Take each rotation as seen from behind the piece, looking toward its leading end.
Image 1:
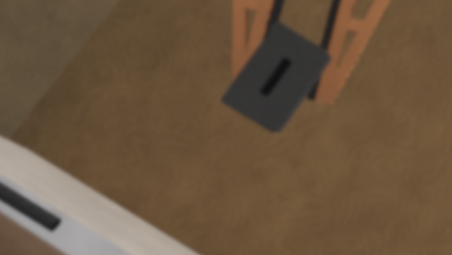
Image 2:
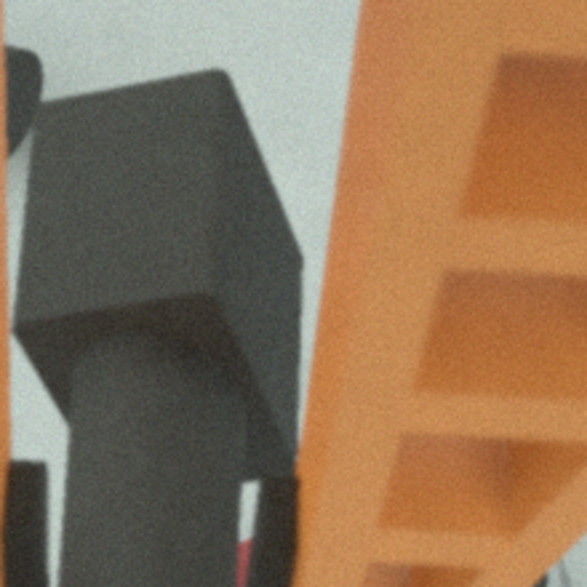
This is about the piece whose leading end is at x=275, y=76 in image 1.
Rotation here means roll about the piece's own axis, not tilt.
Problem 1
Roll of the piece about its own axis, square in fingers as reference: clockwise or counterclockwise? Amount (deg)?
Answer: Counterclockwise, 19.8°
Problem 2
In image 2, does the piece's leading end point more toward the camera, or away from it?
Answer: Away
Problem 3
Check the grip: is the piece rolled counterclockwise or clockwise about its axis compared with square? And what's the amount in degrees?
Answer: Counterclockwise, 19.8°
